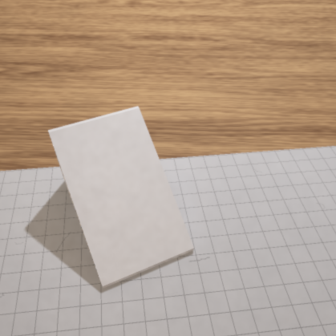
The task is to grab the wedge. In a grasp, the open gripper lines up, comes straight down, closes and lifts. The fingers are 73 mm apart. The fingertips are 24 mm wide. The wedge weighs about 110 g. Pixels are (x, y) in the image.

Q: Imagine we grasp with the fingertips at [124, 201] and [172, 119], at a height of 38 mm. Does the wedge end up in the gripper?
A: No.
